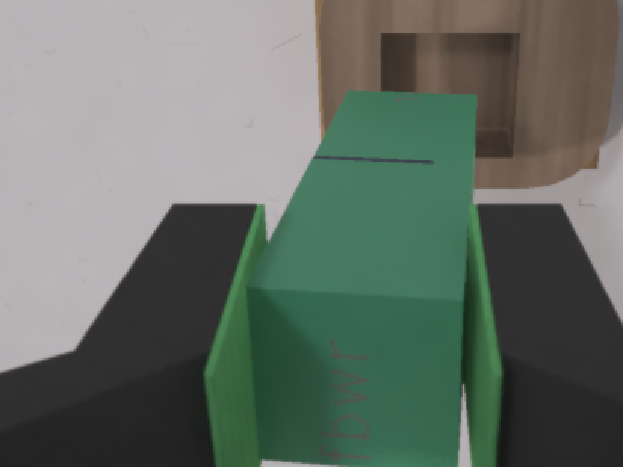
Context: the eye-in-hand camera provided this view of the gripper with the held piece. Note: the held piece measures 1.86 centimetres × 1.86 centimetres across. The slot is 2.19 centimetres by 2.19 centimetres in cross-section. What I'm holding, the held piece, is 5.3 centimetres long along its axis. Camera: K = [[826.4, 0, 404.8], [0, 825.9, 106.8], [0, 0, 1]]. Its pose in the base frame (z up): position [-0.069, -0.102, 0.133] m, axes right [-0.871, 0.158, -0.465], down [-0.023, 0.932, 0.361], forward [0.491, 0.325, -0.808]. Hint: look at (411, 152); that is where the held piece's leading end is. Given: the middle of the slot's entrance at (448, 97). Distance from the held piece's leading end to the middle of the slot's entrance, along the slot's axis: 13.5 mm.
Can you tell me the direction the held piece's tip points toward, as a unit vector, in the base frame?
[0.38, 0.01, -0.93]
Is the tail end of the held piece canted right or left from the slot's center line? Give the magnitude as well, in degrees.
Left, 6°
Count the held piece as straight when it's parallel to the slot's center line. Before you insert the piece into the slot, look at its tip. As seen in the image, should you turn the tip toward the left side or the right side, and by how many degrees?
The left side, 6 degrees
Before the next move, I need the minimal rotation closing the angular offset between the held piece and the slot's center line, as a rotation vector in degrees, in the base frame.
[-5, -5, -2]
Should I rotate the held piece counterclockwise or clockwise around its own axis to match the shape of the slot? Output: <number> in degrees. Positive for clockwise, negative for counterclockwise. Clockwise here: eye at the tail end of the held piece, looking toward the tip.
0
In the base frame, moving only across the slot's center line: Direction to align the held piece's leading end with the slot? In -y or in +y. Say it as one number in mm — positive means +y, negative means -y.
-1.8
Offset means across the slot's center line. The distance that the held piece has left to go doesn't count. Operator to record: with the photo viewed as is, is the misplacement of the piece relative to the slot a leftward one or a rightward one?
Leftward
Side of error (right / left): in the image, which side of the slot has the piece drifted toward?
Left
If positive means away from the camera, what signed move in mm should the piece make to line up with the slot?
-2.3 mm
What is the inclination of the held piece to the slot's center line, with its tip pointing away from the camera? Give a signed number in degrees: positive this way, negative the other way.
5
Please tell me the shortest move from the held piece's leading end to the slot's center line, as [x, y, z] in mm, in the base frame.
[-5.7, -1.8, -2.8]
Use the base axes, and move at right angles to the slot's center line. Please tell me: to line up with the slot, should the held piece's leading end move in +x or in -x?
-x
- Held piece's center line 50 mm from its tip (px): (359, 366)
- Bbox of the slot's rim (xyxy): [379, 32, 520, 158]
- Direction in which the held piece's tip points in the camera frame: [0.10, -0.34, 0.94]
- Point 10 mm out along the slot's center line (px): (451, 124)
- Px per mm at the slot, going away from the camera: 5.7
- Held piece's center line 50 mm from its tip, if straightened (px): (418, 400)
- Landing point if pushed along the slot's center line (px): (410, 113)
